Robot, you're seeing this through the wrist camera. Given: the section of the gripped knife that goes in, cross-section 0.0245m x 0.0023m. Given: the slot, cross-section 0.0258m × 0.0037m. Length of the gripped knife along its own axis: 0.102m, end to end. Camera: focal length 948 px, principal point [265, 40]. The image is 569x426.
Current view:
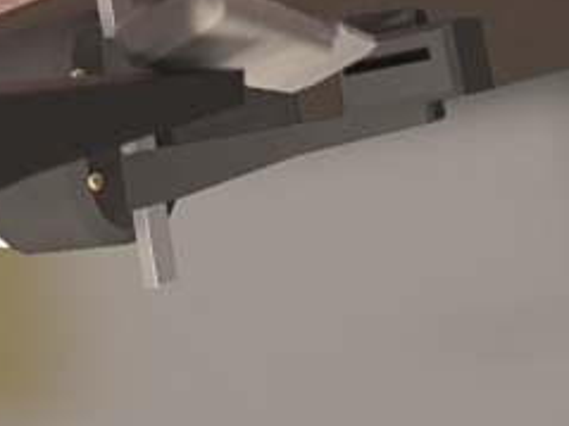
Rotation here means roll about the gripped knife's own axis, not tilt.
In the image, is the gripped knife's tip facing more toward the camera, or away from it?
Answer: Away
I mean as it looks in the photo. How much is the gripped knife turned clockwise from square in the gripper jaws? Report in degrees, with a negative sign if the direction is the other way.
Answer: -29
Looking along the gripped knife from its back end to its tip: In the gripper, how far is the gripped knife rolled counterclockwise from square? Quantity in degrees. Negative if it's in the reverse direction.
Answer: 29
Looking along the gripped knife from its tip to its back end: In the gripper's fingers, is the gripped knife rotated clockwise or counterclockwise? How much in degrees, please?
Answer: Clockwise, 29 degrees
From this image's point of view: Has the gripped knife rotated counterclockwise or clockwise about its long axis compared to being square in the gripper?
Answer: Counterclockwise
